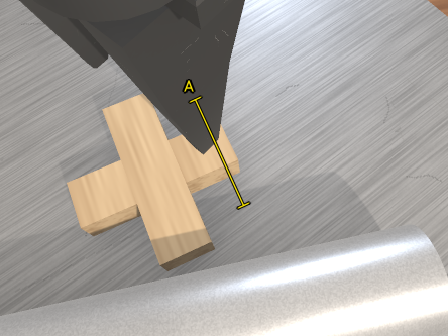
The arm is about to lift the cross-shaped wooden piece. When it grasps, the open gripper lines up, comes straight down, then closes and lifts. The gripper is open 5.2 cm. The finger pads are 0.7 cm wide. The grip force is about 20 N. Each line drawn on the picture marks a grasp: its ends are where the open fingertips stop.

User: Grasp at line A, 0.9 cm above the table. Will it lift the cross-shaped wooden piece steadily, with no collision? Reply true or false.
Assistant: true
